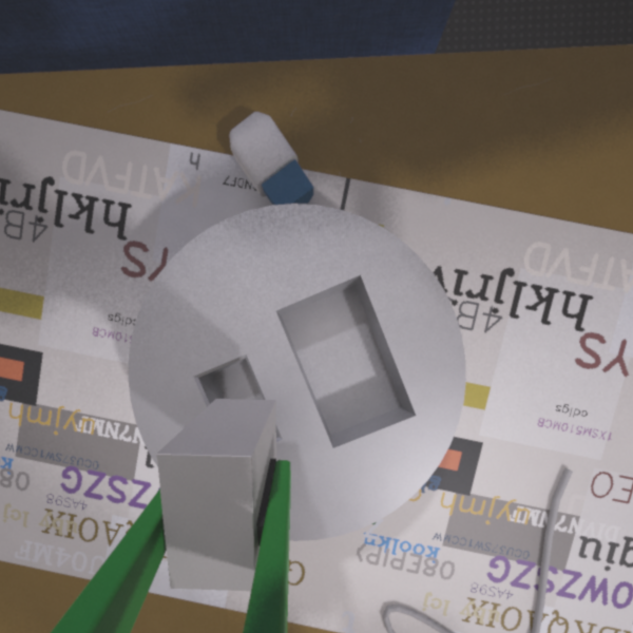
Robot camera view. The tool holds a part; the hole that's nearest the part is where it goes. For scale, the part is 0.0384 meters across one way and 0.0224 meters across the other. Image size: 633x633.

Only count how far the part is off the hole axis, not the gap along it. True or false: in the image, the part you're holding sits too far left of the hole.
False

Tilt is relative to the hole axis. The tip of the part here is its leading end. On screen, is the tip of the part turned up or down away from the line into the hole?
up

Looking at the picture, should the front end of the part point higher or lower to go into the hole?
lower

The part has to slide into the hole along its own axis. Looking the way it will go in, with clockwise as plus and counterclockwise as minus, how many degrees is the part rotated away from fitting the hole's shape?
+24°

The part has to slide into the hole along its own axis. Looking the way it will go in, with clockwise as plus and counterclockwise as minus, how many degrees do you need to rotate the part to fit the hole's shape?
-24°

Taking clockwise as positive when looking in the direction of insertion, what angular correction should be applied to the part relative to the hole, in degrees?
-24°

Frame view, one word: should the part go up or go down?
up

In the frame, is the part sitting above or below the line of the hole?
Below

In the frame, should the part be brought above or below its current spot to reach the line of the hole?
Above
